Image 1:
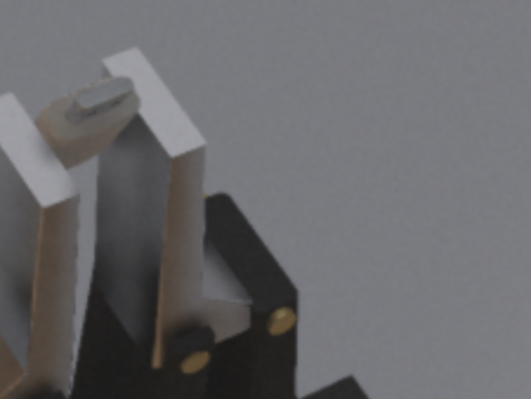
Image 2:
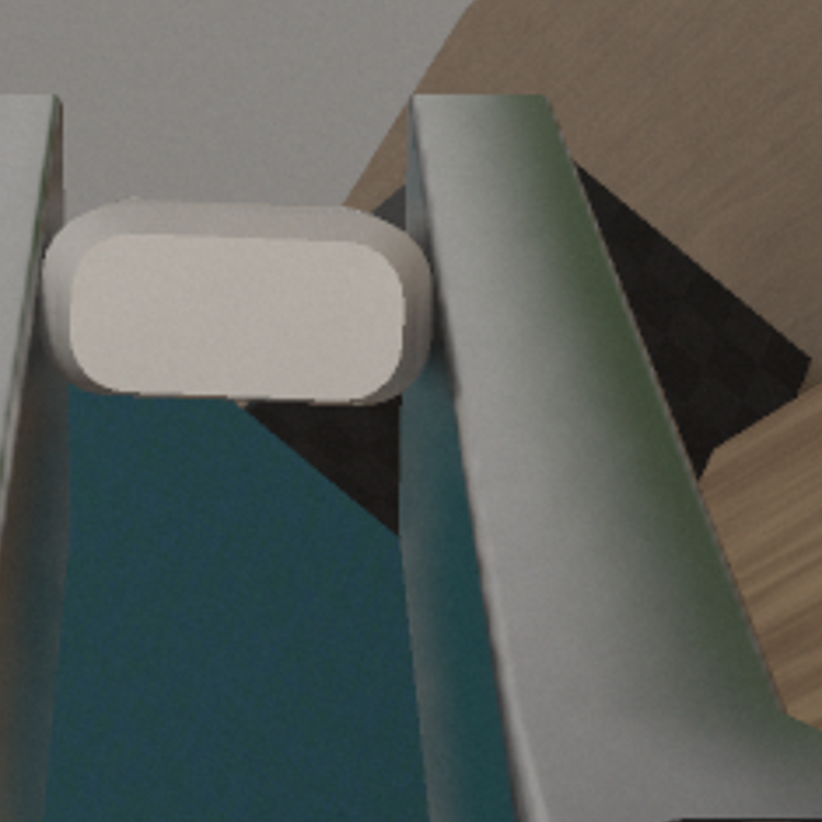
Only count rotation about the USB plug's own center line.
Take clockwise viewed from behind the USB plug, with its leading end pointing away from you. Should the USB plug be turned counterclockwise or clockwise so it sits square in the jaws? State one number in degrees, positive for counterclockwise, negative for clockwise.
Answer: +2

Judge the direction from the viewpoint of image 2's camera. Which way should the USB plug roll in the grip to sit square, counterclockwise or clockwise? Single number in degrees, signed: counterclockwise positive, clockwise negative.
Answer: +2

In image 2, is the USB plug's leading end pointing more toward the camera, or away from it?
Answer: Away
